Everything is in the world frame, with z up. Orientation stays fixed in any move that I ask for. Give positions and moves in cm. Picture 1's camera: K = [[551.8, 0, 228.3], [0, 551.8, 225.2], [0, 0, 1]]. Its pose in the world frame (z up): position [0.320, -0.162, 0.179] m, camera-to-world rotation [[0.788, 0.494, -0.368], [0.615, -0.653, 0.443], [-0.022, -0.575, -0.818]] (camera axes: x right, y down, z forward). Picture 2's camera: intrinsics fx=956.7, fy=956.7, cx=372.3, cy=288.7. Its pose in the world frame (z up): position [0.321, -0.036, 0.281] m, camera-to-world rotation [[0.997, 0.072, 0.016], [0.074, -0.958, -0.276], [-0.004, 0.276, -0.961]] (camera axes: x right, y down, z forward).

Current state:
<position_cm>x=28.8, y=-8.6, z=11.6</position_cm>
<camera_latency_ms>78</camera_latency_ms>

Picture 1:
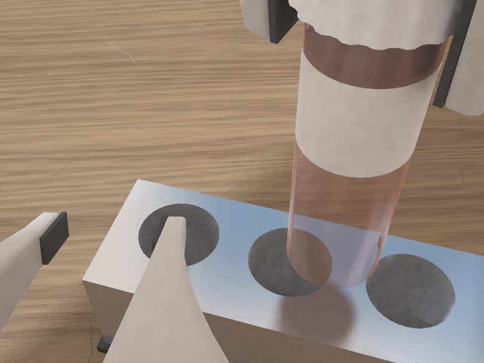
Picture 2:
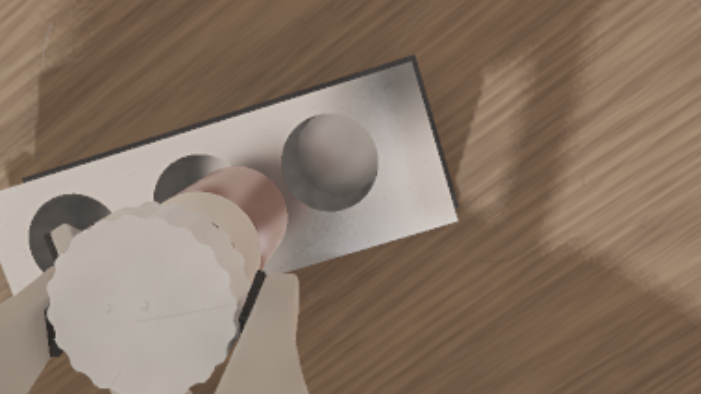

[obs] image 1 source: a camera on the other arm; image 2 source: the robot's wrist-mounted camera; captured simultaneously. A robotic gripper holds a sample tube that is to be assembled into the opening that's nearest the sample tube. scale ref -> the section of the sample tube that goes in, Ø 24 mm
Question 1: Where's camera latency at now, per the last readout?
78 ms
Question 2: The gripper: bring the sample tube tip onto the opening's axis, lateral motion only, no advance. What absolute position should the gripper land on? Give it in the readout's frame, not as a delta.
x=27.6, y=-8.6, z=11.6
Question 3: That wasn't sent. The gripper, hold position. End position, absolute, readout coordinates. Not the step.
x=28.8, y=-8.6, z=11.6
